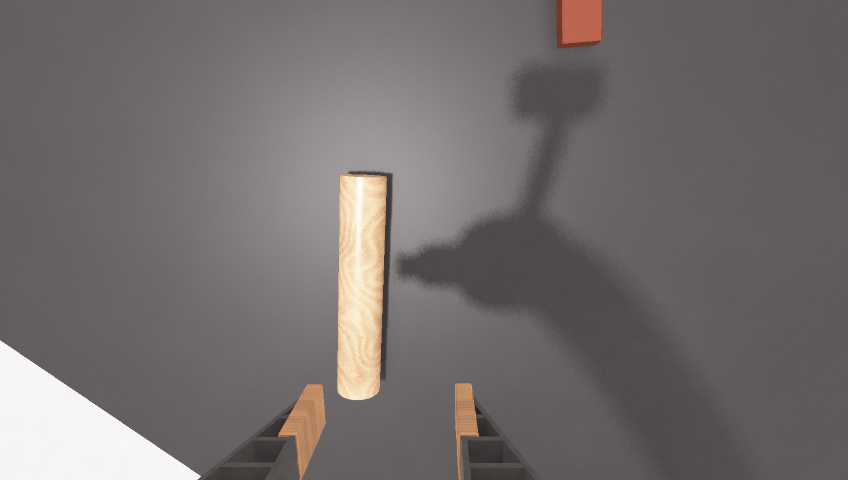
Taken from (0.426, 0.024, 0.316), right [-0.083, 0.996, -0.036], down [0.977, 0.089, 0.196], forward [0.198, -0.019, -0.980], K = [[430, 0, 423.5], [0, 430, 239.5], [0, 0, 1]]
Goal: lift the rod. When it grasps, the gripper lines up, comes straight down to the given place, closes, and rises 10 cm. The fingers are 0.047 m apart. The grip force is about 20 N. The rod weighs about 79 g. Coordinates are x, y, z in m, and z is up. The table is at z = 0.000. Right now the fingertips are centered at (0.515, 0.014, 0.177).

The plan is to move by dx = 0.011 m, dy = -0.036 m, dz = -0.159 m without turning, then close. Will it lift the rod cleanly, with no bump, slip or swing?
Yes

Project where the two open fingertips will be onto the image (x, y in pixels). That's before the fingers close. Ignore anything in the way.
(331, 288) and (395, 287)

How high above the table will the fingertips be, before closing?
0.018 m
